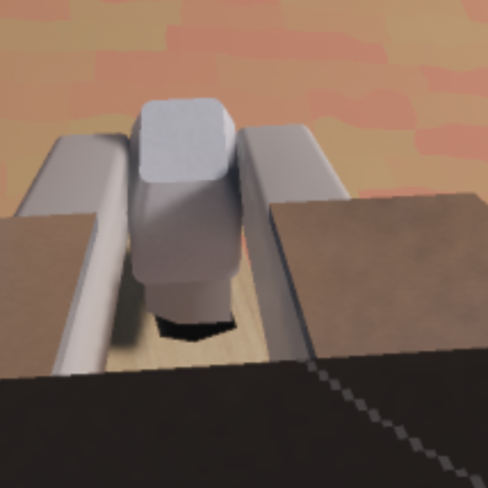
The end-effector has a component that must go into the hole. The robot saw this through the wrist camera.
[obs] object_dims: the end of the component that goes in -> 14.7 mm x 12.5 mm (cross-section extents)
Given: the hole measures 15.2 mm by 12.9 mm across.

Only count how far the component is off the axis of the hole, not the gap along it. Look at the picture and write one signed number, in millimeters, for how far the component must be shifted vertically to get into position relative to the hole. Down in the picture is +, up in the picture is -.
-2.1 mm
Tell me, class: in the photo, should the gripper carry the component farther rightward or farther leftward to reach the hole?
It should carry it farther rightward.
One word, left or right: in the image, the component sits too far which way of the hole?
left
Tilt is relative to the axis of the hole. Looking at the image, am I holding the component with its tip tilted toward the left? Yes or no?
No
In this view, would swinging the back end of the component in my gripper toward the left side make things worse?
Yes
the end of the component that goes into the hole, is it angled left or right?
right
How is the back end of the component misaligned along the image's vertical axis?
Tilted up
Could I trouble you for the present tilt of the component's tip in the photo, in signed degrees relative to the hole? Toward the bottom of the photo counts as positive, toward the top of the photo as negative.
+11°
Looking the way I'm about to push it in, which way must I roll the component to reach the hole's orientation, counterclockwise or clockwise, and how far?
Counterclockwise, 19°.
